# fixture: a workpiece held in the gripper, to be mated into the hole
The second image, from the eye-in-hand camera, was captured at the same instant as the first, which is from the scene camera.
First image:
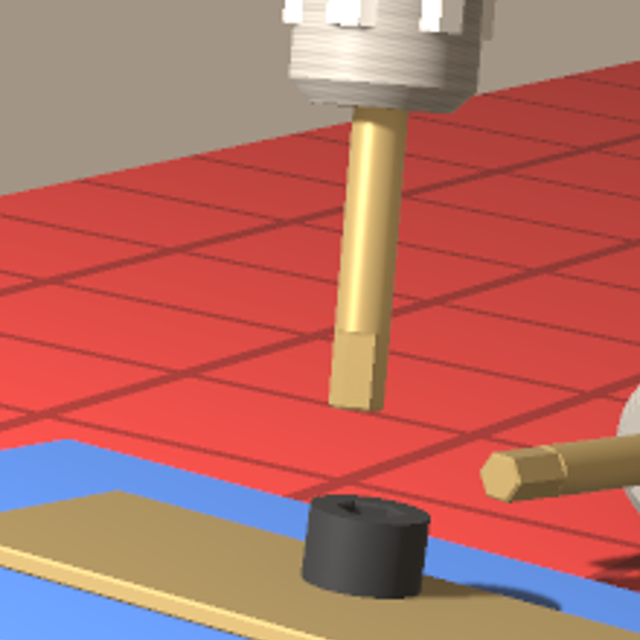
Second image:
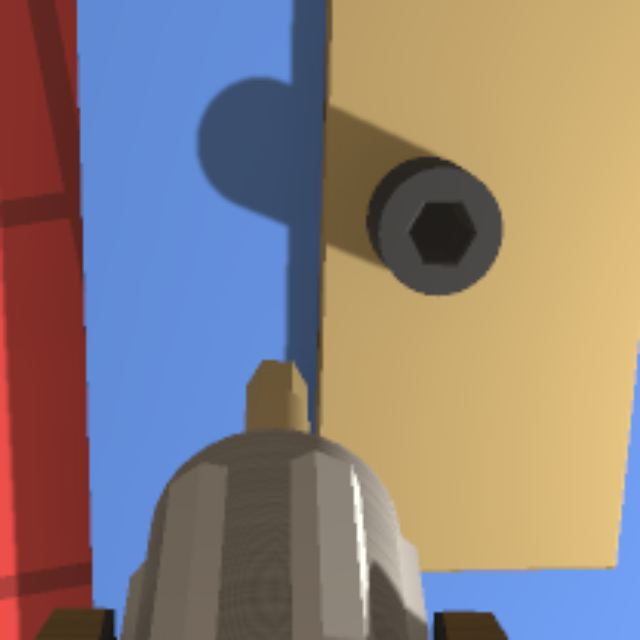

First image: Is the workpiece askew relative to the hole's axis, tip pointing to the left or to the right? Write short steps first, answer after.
Tip at (355, 409)
50 mm back along its center line: (388, 20)
If it were straight, that would be at (404, 24)
The difference has a component of 17.2 px to the left
At about 7.93 px/mm, that's 17.2 / 7.93 = 2.2 mm
Its rear end leans asin(2.2 / 50) = 3° that way, so its tip points to the right
=> right
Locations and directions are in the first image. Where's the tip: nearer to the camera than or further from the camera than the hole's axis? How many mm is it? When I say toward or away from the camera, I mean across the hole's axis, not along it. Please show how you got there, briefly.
The first image: tip at (355, 409), hole at (370, 509)
The second image: tip at (277, 384), hole at (441, 232)
Let g be the gap along the axis, d the offset away from the first image's camera, and s the offset to the right in the first image
s ≈ -3.4 mm
In the first image it looks 12.4 mm out along the axis: 0.98 g + 0.21 d = 12.4
In the second image it looks 25.3 mm across the axis (down is positive): 0.95 d - 0.33 s = 25.3
Solving: g = 7.2 mm, d = 25.5 mm
=> further, 25.5 mm
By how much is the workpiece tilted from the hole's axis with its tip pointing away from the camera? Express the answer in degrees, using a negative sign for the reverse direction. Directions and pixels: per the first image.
-9
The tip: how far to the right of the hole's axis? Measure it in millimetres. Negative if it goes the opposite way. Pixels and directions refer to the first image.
-3.4
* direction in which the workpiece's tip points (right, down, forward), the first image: [-0.08, 1.00, 0.01]
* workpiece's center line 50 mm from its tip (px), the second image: (275, 585)
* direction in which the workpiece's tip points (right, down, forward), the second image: [-0.04, -0.51, 0.86]
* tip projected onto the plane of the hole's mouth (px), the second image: (270, 369)
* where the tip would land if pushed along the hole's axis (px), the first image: (349, 463)
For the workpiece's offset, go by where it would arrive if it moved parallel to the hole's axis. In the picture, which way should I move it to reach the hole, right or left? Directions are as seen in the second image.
right
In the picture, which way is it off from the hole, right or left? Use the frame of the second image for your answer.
left
